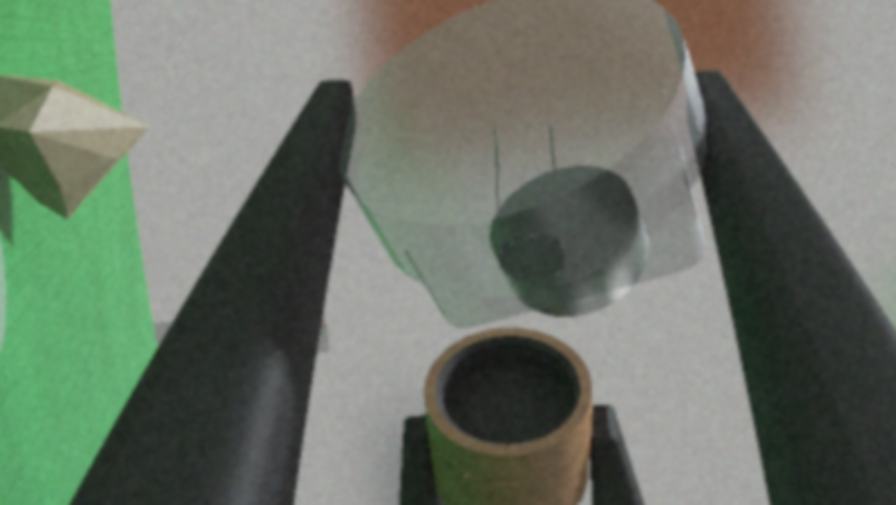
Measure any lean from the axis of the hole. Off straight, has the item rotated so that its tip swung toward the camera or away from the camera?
Away from the camera
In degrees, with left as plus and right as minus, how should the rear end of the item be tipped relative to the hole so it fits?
-18°
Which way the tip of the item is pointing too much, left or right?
It points too much to the right.
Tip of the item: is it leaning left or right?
Right.
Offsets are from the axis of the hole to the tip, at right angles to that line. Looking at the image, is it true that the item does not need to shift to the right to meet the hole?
Yes
